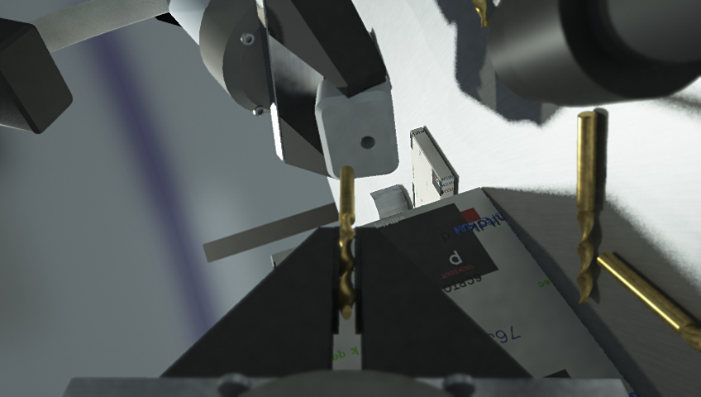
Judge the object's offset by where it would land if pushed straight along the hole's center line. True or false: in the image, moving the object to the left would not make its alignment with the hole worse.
False

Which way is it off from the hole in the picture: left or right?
Left

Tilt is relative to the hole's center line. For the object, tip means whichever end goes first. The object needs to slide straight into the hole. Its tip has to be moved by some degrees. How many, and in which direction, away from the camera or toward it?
4 degrees, toward the camera.

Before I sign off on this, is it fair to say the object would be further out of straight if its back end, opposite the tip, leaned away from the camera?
No

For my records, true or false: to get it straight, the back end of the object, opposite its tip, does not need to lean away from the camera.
False
